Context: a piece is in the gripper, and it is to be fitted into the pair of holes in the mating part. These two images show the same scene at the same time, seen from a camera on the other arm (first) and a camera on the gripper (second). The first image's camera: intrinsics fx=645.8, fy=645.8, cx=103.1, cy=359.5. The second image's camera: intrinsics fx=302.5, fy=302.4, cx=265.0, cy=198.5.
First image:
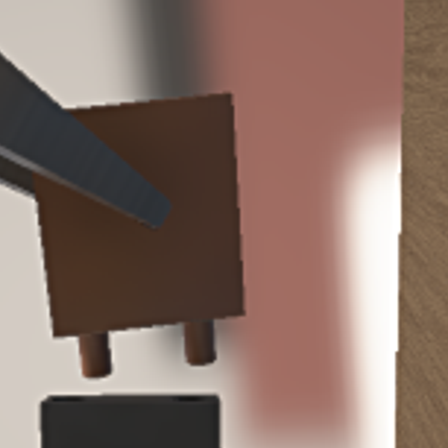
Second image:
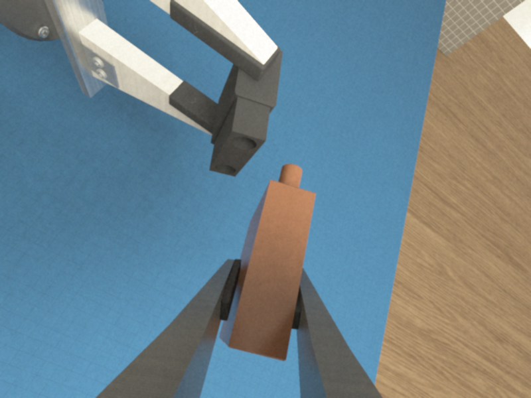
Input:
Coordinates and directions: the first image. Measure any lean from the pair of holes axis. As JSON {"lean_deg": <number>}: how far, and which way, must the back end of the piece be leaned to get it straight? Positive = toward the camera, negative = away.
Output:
{"lean_deg": -8}

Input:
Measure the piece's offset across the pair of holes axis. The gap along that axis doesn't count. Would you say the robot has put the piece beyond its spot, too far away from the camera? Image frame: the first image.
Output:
Yes

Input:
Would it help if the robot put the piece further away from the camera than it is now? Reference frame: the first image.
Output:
No

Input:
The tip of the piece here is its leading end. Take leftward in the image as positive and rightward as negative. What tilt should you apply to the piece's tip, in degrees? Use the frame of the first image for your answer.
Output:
4°

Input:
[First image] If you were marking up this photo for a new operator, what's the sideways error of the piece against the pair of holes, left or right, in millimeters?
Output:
Right, 4 mm

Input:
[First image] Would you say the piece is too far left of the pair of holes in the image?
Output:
No
